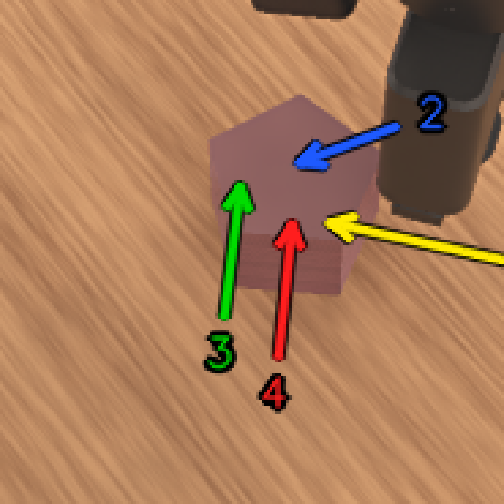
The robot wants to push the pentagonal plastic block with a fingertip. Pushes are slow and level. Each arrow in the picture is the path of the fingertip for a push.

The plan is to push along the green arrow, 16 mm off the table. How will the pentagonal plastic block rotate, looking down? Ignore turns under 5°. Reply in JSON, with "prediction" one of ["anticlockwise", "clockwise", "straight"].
{"prediction": "clockwise"}
